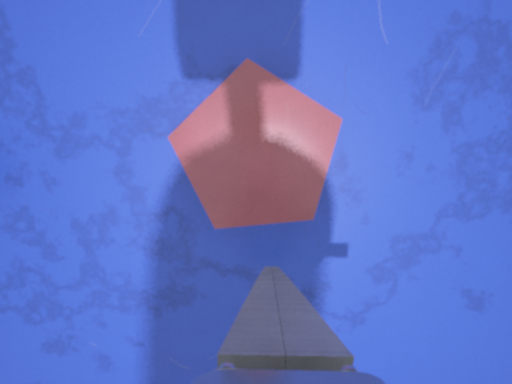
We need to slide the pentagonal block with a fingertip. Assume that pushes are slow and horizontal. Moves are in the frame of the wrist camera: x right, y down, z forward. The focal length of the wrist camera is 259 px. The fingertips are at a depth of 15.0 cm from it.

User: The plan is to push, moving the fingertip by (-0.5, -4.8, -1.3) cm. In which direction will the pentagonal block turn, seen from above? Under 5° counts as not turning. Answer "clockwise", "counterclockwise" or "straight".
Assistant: straight

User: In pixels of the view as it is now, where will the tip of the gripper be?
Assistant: (263, 189)
